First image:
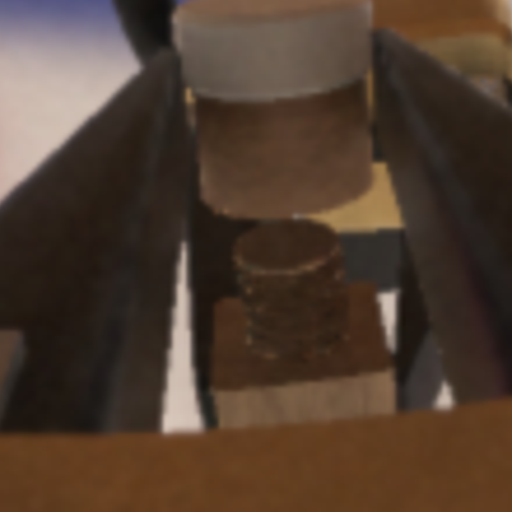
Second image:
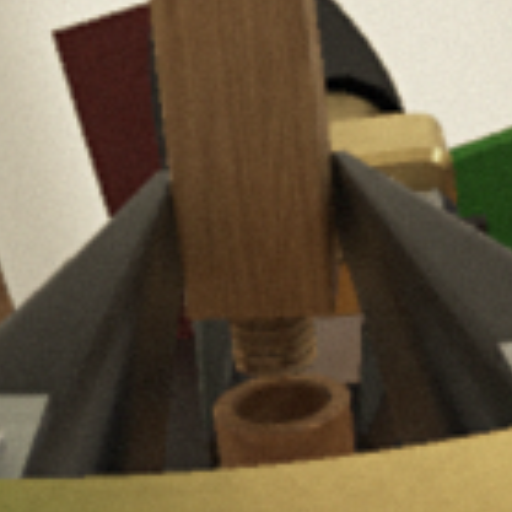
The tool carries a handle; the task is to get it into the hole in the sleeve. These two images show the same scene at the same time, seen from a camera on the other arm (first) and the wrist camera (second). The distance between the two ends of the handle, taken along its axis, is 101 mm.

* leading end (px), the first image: (286, 242)
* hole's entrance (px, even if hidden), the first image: (288, 189)
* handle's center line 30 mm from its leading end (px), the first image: (308, 404)
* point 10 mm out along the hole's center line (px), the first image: (293, 251)
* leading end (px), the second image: (275, 359)
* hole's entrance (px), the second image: (281, 400)
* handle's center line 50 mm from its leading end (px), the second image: (248, 106)
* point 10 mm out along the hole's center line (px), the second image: (275, 352)
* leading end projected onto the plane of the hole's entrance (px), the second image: (279, 389)
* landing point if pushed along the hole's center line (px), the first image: (282, 200)
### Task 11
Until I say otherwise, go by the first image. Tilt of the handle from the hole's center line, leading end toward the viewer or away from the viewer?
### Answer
toward
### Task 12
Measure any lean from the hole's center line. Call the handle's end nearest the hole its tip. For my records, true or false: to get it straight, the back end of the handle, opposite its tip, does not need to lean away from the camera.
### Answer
True
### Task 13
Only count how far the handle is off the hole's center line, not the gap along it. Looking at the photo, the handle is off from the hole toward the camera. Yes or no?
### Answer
Yes
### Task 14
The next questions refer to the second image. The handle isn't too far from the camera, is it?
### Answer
Yes, it is.
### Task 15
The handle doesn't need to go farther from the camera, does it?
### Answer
No, it doesn't.
